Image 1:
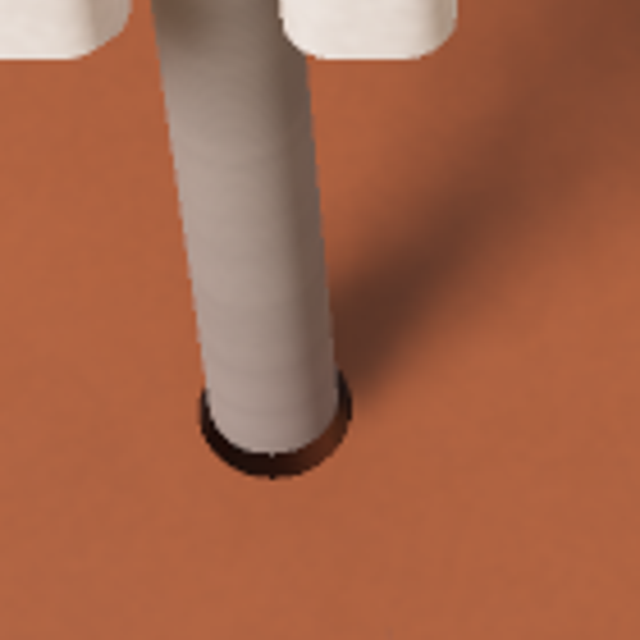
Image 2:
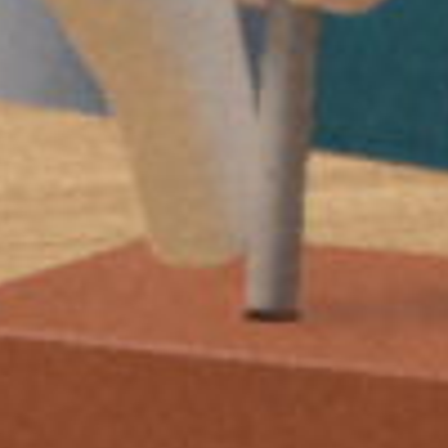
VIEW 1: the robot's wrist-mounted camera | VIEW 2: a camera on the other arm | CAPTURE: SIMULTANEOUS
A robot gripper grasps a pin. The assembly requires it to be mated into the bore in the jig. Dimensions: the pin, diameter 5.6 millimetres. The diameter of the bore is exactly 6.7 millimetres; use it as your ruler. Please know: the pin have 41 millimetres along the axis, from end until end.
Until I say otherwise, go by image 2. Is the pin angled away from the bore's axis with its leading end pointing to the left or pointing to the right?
Left
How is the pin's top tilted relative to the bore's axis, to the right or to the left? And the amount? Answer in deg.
Right, 2 degrees
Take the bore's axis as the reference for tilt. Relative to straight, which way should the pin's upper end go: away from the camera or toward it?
Its upper end should go toward the camera.
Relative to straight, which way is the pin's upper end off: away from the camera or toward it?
Its upper end is off away from the camera.
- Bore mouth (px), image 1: (275, 409)
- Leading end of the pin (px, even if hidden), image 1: (274, 407)
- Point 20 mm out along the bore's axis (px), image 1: (249, 183)
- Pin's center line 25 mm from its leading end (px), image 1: (233, 59)
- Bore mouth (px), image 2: (271, 316)
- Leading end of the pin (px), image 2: (271, 313)
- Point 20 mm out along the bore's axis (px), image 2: (276, 135)
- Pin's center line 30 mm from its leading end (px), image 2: (290, 39)
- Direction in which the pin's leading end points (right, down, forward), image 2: [-0.08, 0.99, 0.06]
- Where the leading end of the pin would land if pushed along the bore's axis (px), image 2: (271, 316)
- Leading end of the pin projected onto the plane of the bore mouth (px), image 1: (274, 410)
